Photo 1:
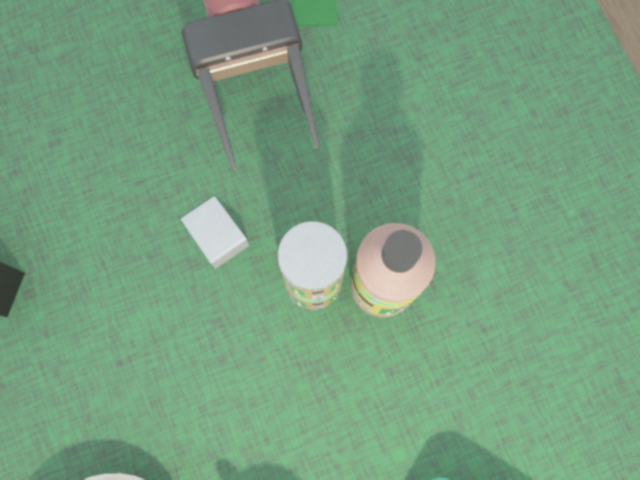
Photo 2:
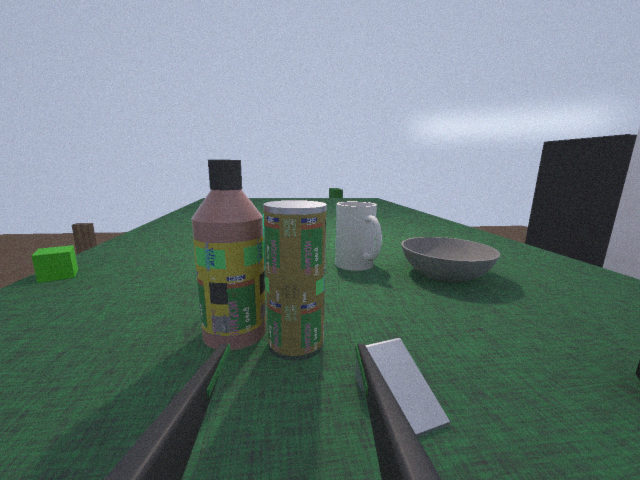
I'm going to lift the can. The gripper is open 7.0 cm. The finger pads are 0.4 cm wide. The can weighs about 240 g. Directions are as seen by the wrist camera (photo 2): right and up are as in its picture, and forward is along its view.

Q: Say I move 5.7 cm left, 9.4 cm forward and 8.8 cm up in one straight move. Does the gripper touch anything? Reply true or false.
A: true

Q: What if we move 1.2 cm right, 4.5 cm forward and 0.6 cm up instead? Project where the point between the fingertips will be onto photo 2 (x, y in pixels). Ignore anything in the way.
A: [315, 315]

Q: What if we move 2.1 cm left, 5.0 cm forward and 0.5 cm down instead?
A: [270, 327]
